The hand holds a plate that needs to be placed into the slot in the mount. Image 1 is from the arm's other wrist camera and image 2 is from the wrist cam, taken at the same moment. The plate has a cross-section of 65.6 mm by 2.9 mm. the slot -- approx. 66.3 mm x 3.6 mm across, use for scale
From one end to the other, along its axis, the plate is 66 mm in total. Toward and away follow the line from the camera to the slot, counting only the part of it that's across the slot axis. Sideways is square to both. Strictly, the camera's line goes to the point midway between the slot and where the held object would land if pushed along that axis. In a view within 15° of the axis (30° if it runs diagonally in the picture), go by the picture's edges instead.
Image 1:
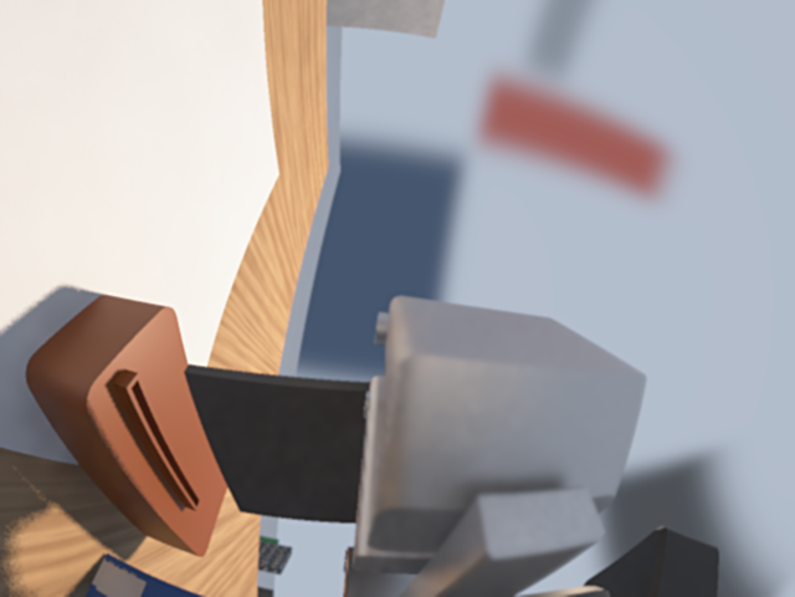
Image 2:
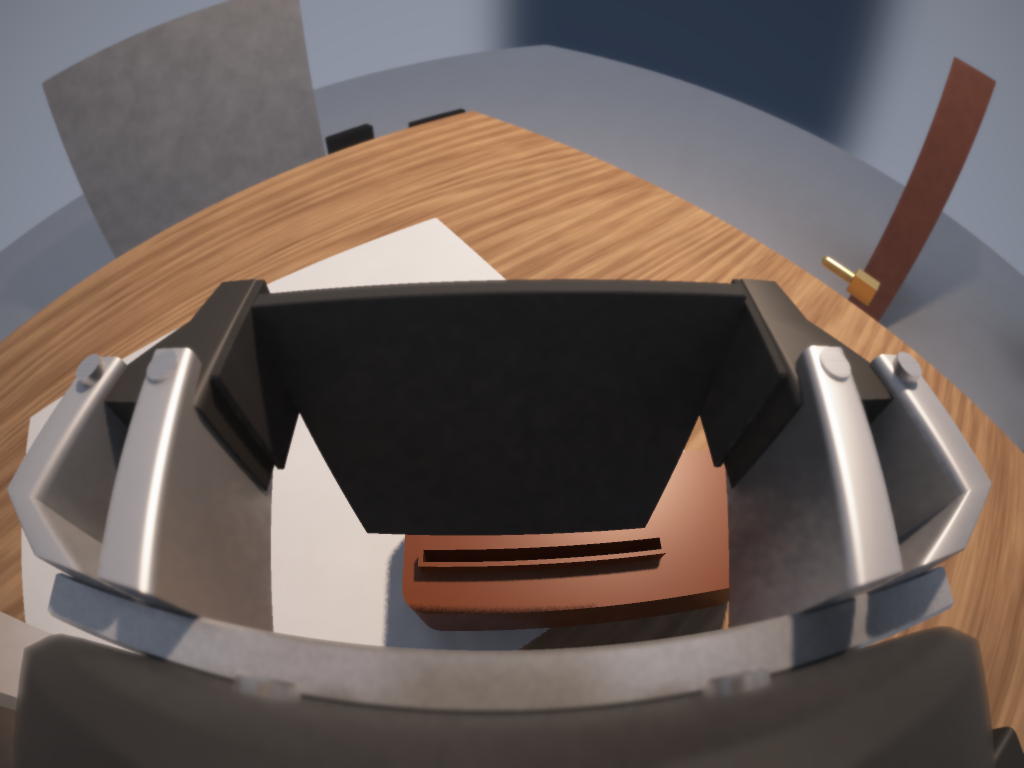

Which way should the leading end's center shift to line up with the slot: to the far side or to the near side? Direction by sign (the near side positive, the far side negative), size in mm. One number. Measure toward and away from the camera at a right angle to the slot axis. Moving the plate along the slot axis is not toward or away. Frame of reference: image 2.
-2

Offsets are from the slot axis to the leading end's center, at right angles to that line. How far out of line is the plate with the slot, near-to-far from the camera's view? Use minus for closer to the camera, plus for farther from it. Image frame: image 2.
-2 mm

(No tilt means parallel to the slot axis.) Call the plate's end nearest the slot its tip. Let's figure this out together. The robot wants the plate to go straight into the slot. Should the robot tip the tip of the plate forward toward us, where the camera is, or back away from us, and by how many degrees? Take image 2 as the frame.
Back away from us, 4 degrees.

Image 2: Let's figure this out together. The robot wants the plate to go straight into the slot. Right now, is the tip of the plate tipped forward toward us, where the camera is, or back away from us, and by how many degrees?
Forward toward us, 4 degrees.

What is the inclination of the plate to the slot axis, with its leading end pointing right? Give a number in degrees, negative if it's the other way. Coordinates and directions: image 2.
2

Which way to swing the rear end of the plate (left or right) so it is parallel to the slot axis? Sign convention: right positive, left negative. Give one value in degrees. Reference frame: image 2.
2

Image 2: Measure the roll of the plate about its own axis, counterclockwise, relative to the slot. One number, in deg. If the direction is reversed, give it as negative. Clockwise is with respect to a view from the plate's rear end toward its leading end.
-1

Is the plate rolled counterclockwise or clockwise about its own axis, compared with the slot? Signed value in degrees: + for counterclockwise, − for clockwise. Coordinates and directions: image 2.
-1

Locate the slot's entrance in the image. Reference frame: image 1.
(170, 458)

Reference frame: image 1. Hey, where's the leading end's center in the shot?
(216, 456)

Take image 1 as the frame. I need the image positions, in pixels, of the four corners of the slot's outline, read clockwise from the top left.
(137, 379), (199, 500), (196, 507), (130, 388)

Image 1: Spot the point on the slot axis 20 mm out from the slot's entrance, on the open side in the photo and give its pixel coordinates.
(224, 474)

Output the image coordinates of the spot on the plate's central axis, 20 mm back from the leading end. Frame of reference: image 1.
(284, 466)

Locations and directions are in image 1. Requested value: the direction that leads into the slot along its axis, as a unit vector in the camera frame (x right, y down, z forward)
[-0.99, -0.13, -0.08]

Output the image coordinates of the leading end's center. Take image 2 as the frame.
(505, 529)

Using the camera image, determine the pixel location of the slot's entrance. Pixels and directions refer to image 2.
(545, 553)

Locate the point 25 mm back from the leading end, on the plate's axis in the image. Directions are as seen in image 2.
(503, 472)

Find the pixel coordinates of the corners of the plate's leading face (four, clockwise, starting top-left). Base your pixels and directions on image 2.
(369, 522), (642, 517), (644, 528), (367, 533)

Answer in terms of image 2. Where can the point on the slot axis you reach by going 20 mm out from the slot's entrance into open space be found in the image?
(551, 526)

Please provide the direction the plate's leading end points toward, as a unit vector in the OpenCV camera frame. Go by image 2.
[0.01, 0.69, 0.72]

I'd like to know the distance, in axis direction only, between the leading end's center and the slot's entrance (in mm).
20 mm

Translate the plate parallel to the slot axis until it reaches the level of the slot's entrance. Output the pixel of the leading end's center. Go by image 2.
(505, 556)

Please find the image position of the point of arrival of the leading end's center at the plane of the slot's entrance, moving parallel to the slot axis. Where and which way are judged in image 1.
(158, 438)
